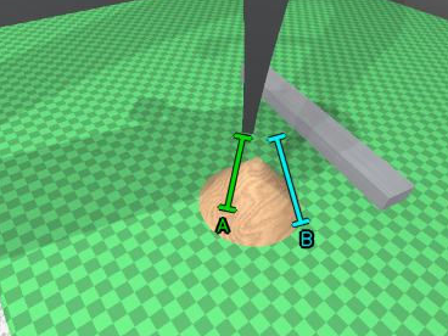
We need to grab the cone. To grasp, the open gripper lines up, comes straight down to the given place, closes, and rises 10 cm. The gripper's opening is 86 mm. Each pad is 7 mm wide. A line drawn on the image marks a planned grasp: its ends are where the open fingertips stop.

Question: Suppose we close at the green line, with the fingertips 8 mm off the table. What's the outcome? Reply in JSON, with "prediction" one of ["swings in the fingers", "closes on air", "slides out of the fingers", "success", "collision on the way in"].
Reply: {"prediction": "collision on the way in"}
